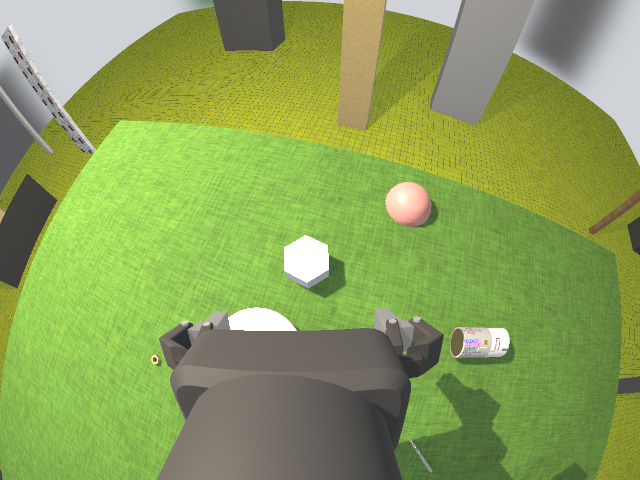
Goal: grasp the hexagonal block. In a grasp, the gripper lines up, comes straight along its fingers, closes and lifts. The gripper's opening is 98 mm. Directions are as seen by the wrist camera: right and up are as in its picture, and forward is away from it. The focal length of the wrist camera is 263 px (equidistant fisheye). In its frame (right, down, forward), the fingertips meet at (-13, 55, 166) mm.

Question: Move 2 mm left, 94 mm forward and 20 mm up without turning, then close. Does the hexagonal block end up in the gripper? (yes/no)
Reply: no
